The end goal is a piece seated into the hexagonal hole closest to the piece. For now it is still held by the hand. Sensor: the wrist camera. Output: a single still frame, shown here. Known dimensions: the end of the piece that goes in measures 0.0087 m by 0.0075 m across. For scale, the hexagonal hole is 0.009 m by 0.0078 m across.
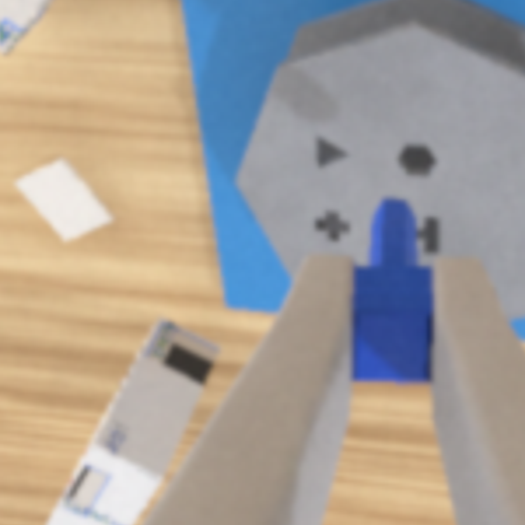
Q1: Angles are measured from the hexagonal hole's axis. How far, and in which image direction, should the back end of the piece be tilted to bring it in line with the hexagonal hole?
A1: 5.1° to the left
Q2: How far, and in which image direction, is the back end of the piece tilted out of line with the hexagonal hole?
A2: 5.1° to the right
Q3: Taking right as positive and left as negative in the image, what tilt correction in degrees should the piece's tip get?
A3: 5.1°
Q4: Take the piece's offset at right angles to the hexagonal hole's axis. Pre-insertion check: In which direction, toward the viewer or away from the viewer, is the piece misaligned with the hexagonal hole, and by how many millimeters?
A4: Toward the viewer, 4 mm
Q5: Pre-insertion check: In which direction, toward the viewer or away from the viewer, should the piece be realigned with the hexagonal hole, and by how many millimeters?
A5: Away from the viewer, 4 mm
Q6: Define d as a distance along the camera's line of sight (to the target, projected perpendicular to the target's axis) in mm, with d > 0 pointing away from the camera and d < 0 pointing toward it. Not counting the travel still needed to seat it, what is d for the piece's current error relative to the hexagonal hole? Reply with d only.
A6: -4
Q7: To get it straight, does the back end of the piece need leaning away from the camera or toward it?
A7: Away from the camera
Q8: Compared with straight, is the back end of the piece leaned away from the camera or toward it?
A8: Toward the camera
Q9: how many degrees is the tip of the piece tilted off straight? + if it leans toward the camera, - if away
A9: -19.7°
